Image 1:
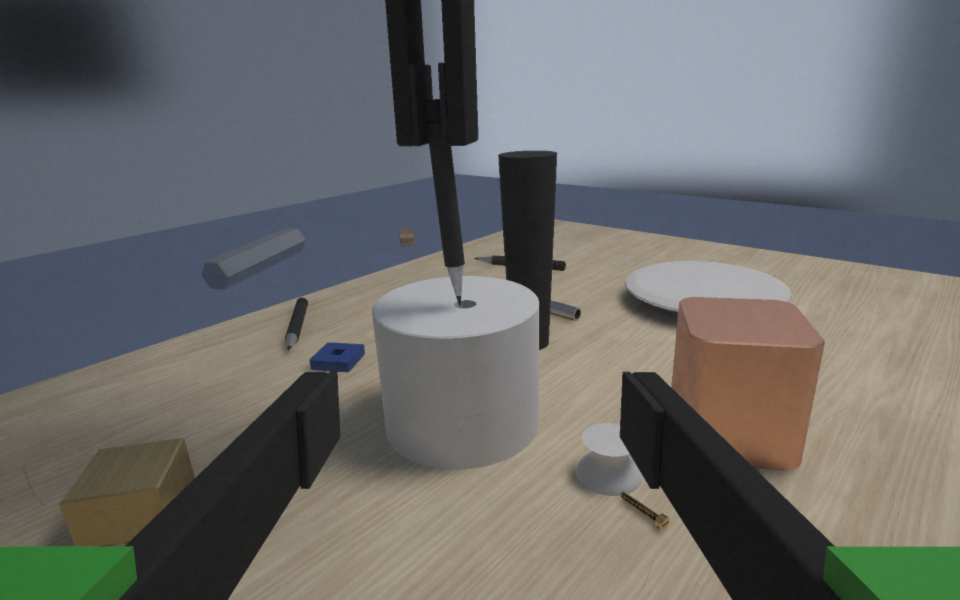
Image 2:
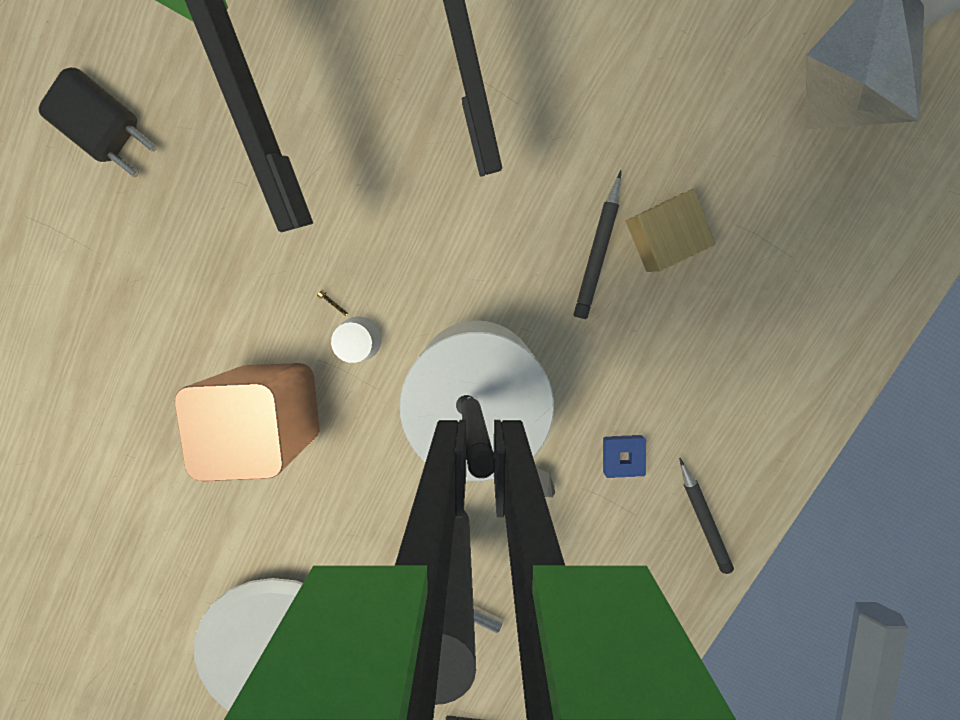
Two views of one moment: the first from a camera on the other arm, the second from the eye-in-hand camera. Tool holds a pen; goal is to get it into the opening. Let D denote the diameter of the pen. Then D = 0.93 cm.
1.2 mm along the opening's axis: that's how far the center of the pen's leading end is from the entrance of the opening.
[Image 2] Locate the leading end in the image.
[468, 397]
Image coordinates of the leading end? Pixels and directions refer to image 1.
[459, 305]
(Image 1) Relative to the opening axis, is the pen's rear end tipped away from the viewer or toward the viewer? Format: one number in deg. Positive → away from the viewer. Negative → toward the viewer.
1
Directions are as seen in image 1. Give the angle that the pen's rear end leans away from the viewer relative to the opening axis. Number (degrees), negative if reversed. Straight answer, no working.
1
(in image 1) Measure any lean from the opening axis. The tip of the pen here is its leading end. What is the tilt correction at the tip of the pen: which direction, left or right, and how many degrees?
Left, 3°
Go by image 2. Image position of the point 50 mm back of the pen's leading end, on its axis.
[474, 426]
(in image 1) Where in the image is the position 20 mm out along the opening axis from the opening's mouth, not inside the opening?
[463, 264]
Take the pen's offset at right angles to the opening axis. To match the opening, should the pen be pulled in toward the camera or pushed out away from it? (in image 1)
Pushed out
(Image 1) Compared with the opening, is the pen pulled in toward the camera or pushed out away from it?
Pulled in
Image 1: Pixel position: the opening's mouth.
[465, 304]
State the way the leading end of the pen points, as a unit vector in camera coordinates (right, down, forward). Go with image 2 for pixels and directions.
[-0.07, -0.16, 0.98]
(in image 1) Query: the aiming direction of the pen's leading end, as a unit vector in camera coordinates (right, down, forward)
[0.10, 0.93, 0.35]
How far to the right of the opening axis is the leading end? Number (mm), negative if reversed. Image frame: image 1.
-2.6
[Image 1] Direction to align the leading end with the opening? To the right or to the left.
right
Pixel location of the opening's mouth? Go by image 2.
[466, 405]
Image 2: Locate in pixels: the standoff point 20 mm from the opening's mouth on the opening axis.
[465, 416]
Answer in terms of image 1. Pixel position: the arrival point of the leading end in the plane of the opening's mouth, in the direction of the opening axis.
[459, 307]
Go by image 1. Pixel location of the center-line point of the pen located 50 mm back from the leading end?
[446, 199]
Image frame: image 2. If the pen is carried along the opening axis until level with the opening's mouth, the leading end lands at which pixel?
[468, 396]
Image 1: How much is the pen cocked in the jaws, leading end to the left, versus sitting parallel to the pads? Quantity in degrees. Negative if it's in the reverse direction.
-4
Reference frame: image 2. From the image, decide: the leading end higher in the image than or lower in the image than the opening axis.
higher
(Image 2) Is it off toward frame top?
Yes
